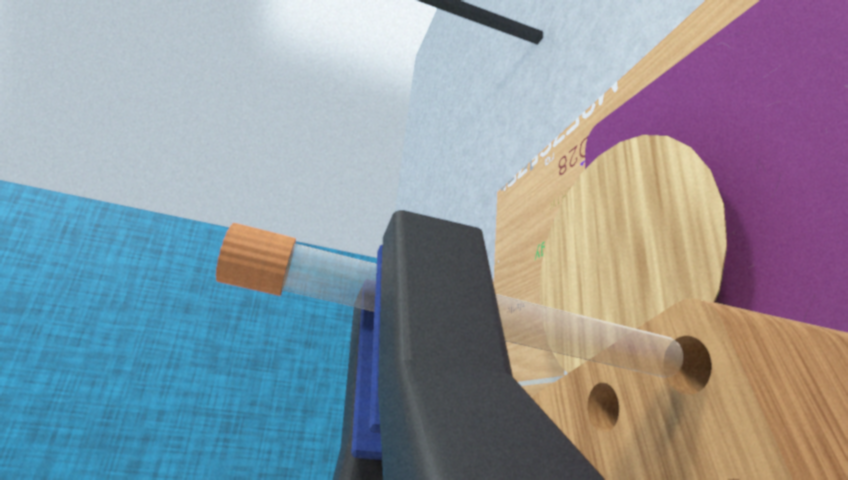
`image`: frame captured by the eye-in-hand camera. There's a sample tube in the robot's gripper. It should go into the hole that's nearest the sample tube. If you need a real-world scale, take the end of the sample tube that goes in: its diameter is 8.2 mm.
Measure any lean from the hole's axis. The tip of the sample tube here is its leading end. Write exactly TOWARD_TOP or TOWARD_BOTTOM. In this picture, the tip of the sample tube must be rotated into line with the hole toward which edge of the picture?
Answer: TOWARD_TOP

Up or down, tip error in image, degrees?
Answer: Down 3°

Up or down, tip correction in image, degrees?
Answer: Up 3°

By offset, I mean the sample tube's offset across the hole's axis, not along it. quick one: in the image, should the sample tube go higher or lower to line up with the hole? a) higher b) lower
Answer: b

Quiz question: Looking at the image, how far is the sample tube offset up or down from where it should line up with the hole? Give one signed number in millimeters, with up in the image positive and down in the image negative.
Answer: +0.7 mm

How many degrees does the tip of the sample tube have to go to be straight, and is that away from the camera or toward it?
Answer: 4°, away from the camera

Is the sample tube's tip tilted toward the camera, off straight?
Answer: Yes.

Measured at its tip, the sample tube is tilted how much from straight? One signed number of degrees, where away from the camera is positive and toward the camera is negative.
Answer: -4°

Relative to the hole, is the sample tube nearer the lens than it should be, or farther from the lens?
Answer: Nearer
